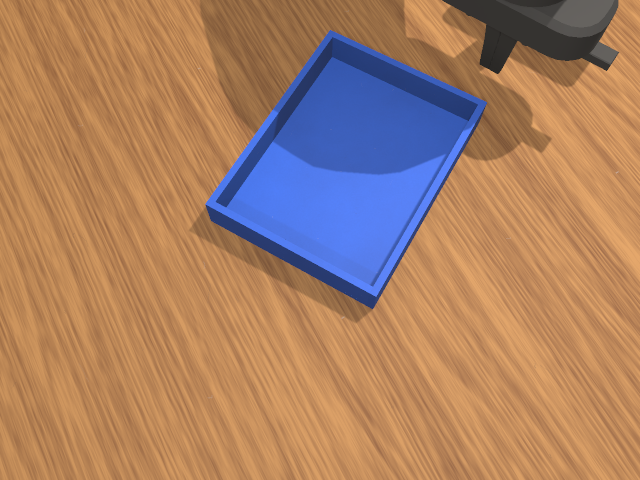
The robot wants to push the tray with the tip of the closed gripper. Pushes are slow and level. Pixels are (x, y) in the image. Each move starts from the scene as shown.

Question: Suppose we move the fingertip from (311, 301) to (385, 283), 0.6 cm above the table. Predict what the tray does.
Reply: It slides, and turns counterclockwise by about 15° (seen from above).

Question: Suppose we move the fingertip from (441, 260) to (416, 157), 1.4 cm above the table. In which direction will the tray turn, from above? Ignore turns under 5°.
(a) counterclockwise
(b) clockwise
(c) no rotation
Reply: a

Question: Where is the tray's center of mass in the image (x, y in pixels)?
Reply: (349, 165)

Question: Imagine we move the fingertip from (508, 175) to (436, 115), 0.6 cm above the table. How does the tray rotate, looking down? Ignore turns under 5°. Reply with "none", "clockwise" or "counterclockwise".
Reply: counterclockwise

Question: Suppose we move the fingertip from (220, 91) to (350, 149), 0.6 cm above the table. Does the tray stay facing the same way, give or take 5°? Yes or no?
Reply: No

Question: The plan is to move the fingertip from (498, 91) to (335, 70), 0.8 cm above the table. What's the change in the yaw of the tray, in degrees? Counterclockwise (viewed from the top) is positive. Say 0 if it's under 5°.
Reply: 15

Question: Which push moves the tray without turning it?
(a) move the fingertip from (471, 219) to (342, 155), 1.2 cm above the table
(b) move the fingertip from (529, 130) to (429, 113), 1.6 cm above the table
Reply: (a)

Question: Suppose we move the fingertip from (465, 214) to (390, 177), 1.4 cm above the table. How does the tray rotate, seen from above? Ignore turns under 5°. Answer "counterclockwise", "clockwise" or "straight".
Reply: straight

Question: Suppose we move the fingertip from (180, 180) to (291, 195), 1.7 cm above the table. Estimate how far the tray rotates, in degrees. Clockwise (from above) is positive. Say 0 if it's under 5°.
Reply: -20

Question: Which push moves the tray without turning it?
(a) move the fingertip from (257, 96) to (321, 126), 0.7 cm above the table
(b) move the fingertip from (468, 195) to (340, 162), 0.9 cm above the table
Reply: (b)

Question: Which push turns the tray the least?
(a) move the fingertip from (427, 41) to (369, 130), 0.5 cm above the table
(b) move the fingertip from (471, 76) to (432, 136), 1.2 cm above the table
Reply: (a)
